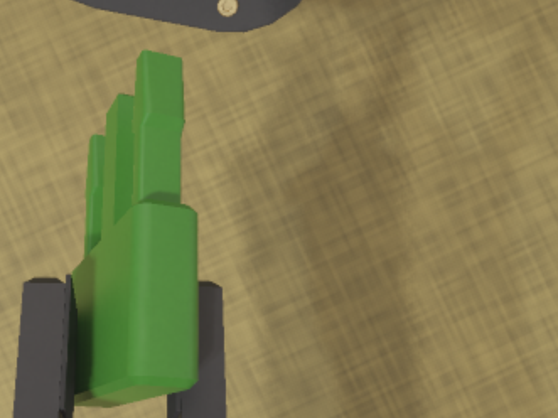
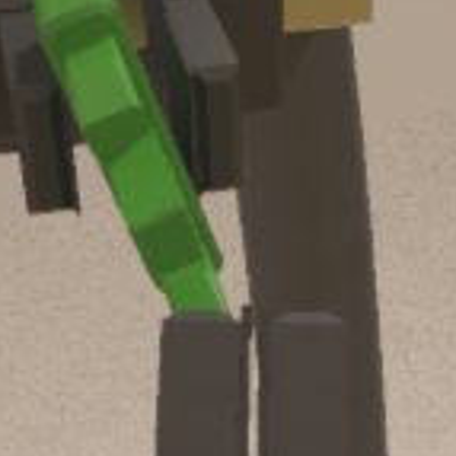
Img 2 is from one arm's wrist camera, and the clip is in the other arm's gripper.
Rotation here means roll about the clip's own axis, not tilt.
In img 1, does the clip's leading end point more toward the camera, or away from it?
away
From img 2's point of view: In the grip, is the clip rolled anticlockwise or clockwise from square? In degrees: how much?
17.2° anticlockwise
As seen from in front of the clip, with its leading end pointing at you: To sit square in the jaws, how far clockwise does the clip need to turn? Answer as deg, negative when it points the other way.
+17.2
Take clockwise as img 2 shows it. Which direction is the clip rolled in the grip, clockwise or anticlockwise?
anticlockwise
